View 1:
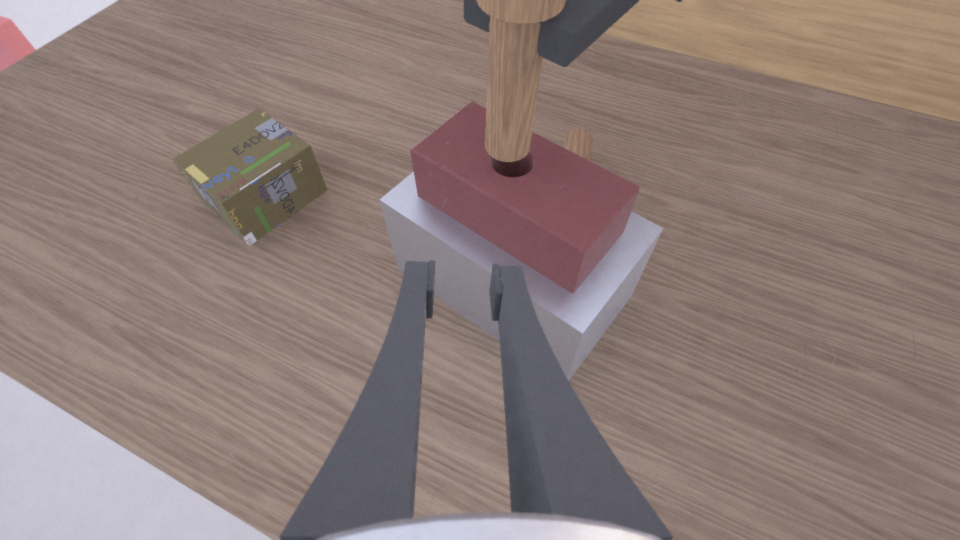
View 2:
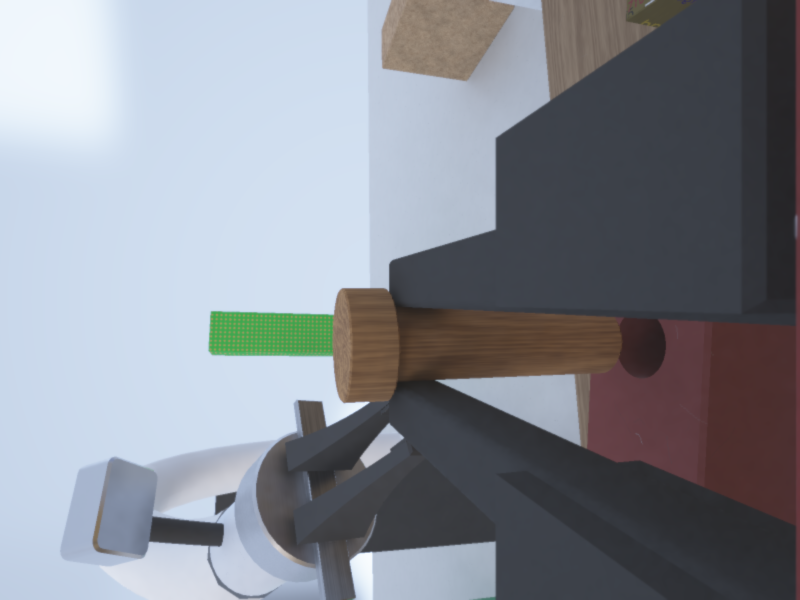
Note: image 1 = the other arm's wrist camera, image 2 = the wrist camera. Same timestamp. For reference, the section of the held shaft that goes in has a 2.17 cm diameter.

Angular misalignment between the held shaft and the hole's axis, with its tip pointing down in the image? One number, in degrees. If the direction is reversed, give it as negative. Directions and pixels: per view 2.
-2
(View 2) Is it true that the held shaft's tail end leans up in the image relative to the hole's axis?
no
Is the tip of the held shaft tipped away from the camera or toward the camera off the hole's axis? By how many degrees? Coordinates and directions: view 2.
0°
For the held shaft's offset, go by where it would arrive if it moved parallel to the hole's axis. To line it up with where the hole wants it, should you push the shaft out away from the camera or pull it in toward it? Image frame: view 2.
Pull in
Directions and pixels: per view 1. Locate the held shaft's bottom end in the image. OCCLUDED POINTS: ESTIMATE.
(507, 148)
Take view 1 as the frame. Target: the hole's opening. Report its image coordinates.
(512, 161)
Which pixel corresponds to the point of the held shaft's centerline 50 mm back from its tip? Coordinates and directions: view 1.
(515, 55)
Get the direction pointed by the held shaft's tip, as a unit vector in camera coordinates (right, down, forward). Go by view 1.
[-0.02, 0.54, 0.84]
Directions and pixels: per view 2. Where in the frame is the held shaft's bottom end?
(603, 339)
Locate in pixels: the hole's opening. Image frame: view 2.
(639, 343)
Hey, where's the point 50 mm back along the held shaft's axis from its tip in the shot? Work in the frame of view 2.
(459, 342)
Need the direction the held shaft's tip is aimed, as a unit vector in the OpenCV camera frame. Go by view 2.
[0.97, 0.00, 0.25]
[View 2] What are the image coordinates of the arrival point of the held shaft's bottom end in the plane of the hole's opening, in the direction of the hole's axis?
(631, 339)
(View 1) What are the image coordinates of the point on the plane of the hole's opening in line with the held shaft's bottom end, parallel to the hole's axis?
(506, 164)
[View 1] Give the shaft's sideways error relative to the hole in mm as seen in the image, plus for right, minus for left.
-2.9 mm
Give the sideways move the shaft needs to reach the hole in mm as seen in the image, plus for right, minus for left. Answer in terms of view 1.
+2.9 mm
